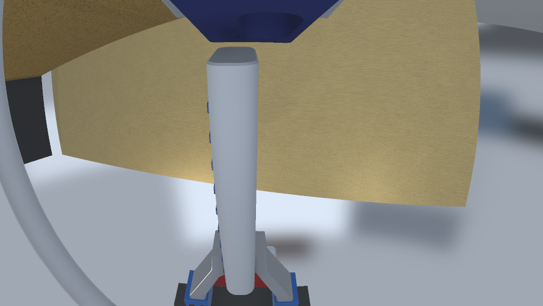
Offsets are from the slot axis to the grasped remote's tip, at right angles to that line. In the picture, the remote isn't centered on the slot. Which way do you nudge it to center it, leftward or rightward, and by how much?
Rightward, 12 mm

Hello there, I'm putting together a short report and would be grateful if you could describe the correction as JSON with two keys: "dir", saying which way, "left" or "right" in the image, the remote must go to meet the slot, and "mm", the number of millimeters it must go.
{"dir": "right", "mm": 12}

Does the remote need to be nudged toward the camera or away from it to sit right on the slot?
Toward it

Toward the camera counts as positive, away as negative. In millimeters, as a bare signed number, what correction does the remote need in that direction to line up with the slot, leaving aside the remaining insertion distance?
4

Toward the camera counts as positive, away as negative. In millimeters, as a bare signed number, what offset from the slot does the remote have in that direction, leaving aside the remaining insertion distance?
-4

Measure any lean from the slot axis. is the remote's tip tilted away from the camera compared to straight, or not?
no

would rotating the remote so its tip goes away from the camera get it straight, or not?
yes
